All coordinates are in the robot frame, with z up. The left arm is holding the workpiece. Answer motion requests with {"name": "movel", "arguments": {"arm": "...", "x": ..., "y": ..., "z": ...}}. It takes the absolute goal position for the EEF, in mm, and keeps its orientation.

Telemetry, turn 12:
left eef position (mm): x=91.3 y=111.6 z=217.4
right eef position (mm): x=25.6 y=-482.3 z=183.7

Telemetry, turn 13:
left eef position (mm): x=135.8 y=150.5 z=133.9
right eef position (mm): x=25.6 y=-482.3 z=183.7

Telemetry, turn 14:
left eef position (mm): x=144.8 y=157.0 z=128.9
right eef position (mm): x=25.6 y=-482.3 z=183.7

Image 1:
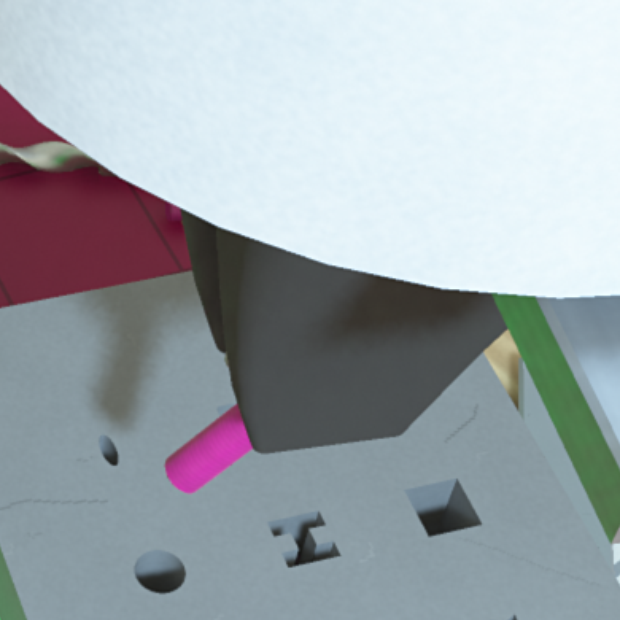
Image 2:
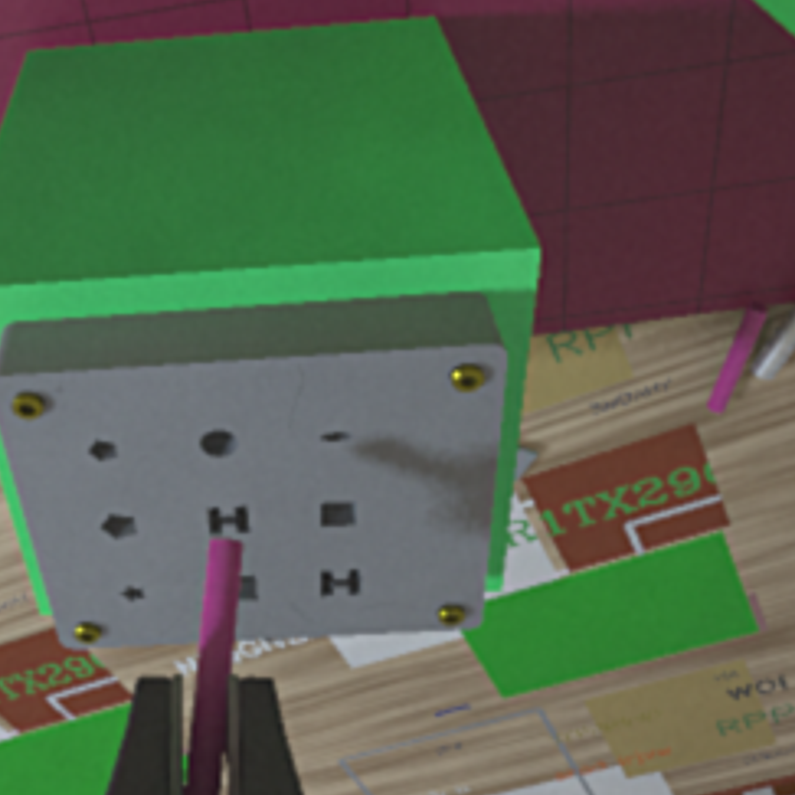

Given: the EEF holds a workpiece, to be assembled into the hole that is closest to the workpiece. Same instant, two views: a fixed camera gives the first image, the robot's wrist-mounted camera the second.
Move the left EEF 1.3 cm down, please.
{"name": "movel", "arguments": {"arm": "left", "x": 144.8, "y": 157.0, "z": 115.9}}

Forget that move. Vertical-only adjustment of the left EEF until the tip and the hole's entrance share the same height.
{"name": "movel", "arguments": {"arm": "left", "x": 144.8, "y": 157.0, "z": 112.0}}
